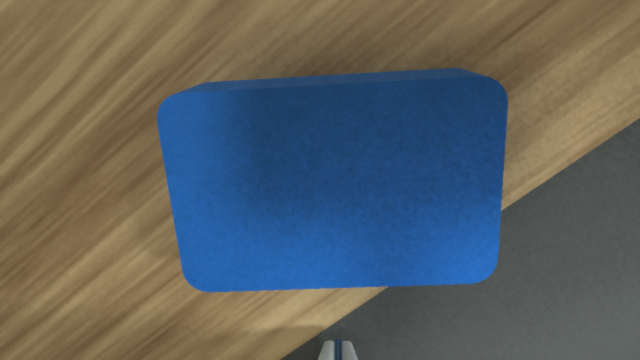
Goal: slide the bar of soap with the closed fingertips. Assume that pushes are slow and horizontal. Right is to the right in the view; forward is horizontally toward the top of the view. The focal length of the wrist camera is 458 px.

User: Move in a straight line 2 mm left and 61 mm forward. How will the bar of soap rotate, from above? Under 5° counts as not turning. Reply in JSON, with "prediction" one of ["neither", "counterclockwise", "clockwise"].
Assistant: {"prediction": "neither"}

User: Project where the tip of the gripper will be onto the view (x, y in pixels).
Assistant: (332, 178)

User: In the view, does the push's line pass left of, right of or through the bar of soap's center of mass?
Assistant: Through it
